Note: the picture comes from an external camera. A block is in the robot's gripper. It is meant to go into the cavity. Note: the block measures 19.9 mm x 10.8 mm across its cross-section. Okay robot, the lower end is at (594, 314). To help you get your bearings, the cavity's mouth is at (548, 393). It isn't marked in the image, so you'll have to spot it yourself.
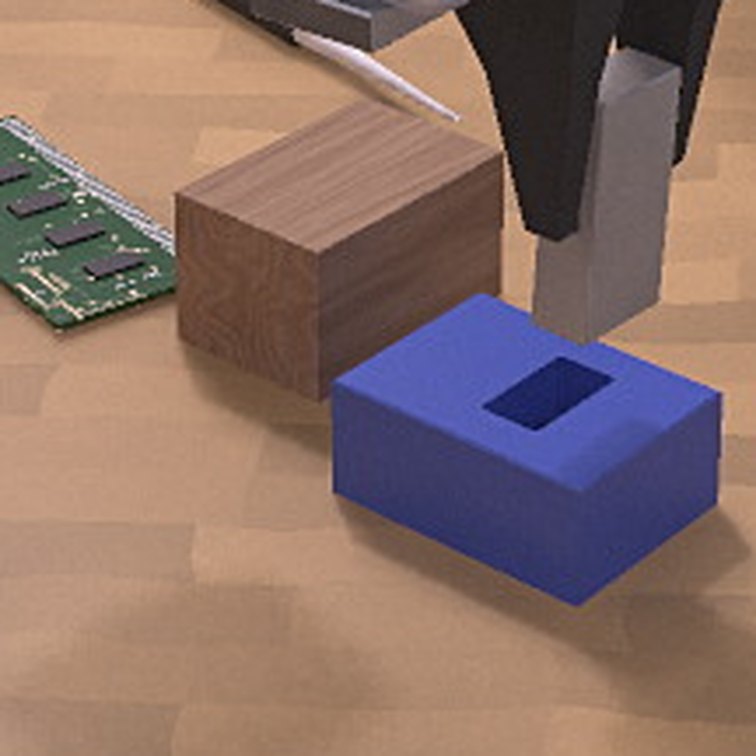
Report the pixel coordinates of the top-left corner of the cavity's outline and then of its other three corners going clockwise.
(479, 407), (560, 355), (617, 379), (536, 432)
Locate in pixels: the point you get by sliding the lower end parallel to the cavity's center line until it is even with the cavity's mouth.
(592, 411)
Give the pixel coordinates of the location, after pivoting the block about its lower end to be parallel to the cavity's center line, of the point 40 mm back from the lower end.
(602, 81)
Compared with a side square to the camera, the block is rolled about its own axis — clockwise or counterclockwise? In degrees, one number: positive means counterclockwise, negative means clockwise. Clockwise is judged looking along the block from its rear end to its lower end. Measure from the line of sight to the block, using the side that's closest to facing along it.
-34
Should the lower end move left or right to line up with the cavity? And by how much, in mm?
Left, 6.9 mm
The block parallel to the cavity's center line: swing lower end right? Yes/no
Yes
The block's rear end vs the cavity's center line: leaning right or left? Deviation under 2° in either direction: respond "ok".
Right
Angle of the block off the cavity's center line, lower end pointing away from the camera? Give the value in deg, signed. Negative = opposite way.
-1
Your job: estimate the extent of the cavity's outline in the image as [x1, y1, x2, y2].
[479, 355, 617, 432]
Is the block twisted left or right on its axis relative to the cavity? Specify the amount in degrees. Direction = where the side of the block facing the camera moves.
Right, 1°
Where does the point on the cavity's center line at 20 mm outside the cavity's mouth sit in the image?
(551, 281)
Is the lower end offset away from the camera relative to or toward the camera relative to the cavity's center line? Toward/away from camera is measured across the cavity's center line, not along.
Toward
